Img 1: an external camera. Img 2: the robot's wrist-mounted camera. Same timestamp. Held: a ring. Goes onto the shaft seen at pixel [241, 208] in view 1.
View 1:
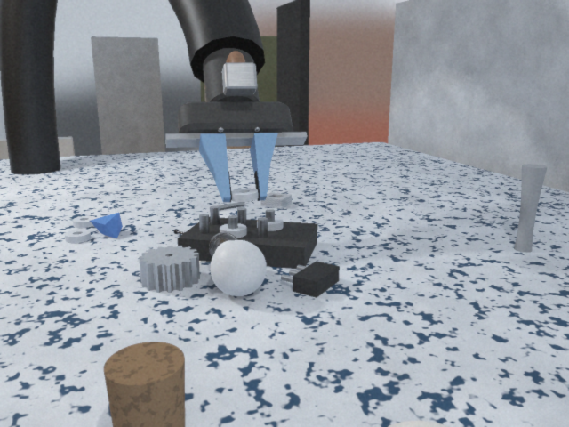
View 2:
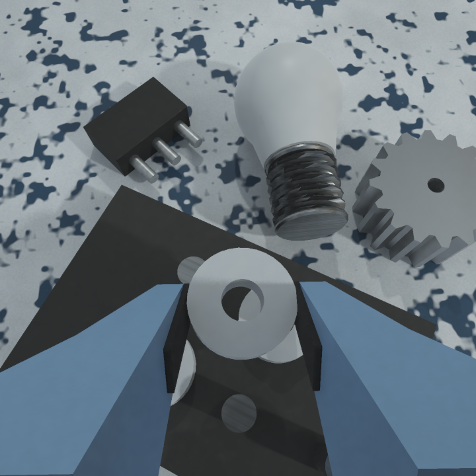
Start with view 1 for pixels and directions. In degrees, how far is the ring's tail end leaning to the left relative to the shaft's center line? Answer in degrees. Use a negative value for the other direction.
+3.1

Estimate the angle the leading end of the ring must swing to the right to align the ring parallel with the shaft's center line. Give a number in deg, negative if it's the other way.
-3.1

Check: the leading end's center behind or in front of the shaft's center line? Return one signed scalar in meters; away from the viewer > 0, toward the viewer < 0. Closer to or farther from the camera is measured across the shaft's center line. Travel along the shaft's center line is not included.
-0.0237

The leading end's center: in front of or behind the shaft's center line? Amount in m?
0.0237 m in front

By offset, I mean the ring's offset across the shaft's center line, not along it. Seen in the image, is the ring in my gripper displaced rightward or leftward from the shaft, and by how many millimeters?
Rightward, 3.0 mm
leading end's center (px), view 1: (245,198)
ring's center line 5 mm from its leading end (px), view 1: (244,193)
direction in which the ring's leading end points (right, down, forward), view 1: [0.05, 0.96, 0.29]
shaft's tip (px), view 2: (239,413)
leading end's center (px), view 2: (240,306)
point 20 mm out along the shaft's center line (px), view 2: (239,419)
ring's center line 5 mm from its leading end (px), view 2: (242,301)
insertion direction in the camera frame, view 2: [0.00, 0.35, 0.94]
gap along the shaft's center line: 0.0158 m
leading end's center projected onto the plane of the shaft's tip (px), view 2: (240,317)
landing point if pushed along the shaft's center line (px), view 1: (245,215)
